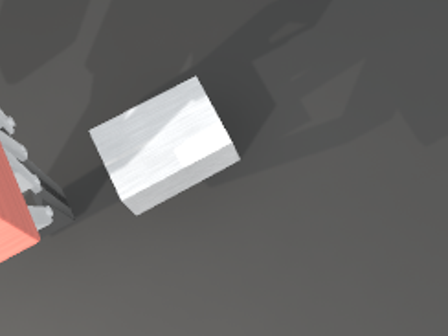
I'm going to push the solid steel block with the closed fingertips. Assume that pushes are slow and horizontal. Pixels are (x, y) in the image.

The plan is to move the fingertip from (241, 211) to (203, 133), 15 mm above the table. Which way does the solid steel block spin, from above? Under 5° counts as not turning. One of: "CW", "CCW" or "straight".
CCW

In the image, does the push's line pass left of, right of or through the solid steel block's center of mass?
Right of it

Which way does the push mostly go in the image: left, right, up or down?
up
